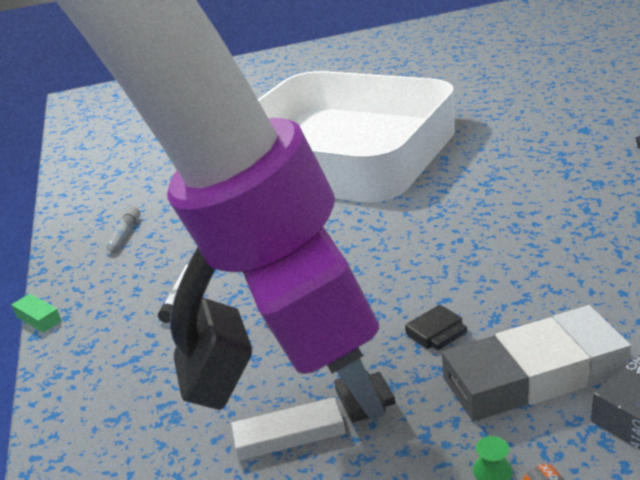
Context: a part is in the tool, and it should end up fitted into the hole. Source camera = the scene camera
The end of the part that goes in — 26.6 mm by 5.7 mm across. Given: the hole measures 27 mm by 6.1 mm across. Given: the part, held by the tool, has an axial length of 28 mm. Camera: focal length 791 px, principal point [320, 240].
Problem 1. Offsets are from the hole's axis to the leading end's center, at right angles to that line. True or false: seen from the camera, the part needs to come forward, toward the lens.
True
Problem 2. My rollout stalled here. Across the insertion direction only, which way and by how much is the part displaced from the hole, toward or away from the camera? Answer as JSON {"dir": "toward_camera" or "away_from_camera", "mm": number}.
{"dir": "away_from_camera", "mm": 8}
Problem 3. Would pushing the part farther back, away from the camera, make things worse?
Yes
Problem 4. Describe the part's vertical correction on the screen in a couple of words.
Move it down
